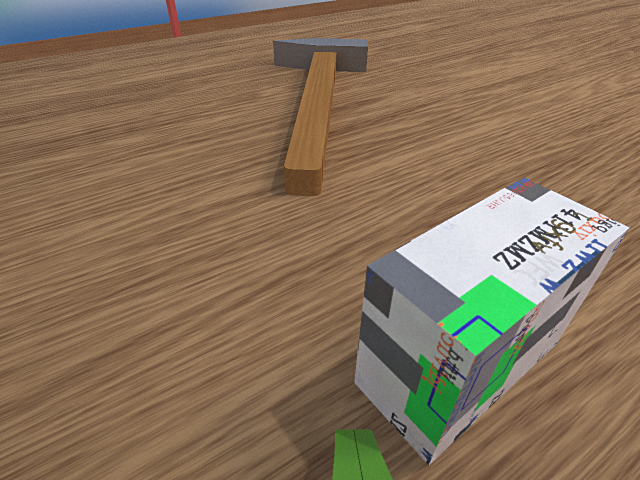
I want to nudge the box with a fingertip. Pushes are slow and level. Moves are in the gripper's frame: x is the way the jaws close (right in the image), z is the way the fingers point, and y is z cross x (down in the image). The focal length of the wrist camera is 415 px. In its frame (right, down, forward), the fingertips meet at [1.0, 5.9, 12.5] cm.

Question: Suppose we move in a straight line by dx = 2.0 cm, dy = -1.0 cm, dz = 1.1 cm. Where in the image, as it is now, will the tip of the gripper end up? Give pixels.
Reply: [410, 391]

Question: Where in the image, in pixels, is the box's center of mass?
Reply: [479, 312]

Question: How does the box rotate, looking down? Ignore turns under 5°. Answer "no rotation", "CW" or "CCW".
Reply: no rotation
